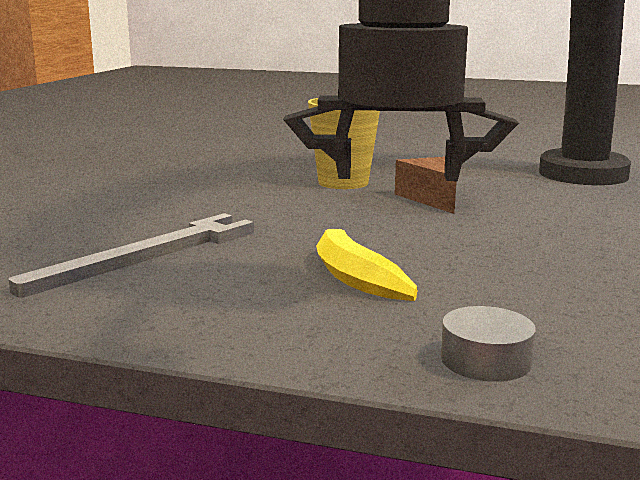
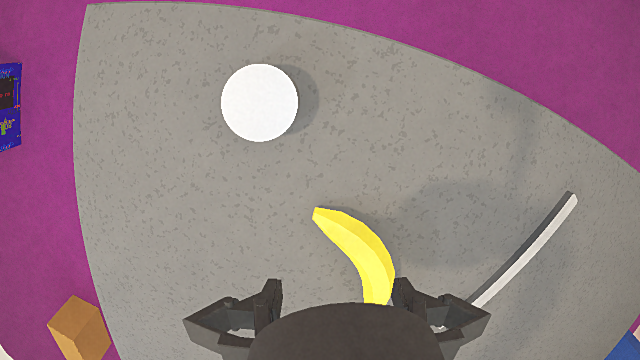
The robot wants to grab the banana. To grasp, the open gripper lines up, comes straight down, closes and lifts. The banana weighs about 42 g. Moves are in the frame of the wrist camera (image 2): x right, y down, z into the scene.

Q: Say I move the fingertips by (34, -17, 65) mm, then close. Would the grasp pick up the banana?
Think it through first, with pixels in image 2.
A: Open fingertips: (339, 234) and (415, 232)
Their height above the table: 11 mm
Way in: a finger hits the banana at (340, 244).
Answer: No

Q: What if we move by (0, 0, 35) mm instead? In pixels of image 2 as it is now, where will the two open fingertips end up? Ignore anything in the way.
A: (289, 268) and (379, 268)

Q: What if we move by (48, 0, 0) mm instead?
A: (373, 287) and (470, 279)

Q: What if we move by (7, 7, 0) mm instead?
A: (295, 300) and (403, 298)

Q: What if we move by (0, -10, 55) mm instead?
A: (292, 246) and (373, 246)

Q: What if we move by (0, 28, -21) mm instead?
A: (279, 355) and (397, 352)

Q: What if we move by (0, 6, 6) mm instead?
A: (284, 295) and (388, 294)

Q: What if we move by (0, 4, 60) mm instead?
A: (293, 263) and (372, 262)
